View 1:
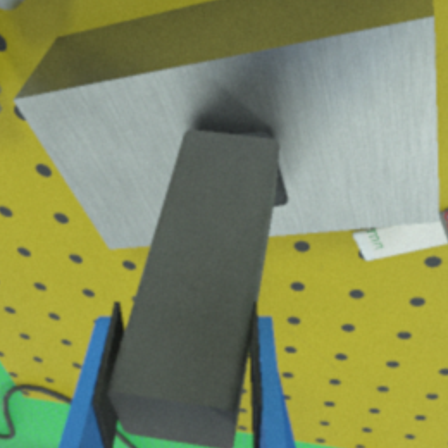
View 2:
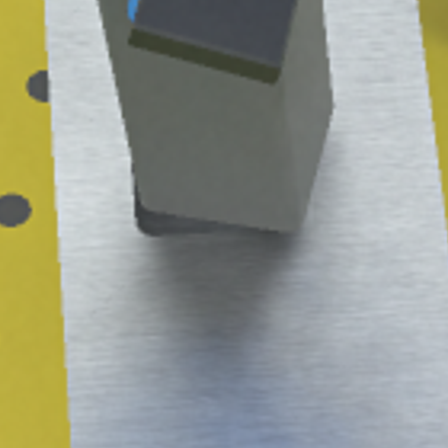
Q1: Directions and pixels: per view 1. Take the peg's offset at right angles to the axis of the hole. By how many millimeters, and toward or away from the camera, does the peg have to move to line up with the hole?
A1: 3.1 mm away from the camera.
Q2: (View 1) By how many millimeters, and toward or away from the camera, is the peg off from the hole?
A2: 3.1 mm toward the camera.
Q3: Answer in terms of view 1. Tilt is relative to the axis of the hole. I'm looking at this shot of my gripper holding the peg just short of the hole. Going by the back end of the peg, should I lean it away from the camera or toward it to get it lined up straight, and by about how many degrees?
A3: Toward the camera, 5°
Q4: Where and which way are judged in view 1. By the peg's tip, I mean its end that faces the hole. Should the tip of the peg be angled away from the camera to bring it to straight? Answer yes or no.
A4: yes
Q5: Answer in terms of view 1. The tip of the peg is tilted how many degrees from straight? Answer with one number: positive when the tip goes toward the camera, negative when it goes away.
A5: +5°
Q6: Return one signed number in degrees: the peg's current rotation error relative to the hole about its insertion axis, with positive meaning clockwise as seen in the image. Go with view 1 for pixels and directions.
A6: 18
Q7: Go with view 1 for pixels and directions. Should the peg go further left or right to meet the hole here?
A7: right
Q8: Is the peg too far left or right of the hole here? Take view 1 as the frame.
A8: left
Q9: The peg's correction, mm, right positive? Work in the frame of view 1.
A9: 1.8 mm
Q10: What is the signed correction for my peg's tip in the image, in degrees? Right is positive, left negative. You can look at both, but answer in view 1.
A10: 2°
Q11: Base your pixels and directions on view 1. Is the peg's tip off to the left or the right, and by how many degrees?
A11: The left, 2°
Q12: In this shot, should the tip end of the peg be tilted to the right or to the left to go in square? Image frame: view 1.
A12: It should be tilted to the right.
